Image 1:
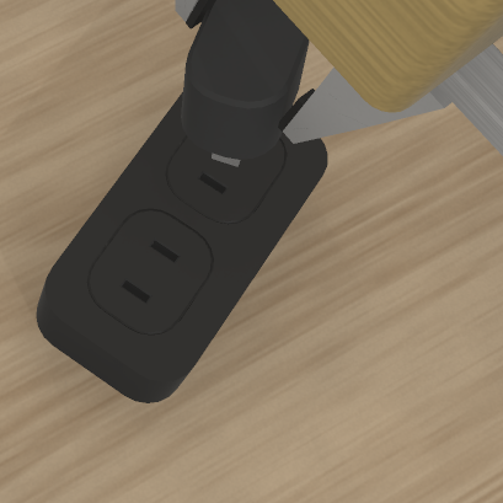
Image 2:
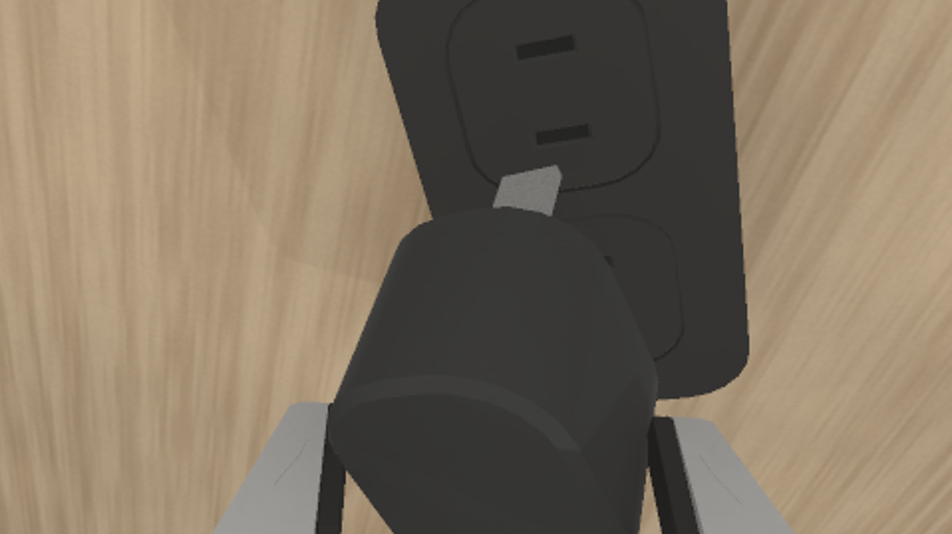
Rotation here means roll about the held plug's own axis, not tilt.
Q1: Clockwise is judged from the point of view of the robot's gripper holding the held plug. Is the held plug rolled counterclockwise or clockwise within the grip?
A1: counterclockwise

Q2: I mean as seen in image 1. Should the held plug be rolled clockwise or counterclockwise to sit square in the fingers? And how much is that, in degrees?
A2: clockwise, 28°

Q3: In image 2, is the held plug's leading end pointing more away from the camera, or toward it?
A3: away

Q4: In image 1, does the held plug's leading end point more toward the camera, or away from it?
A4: away
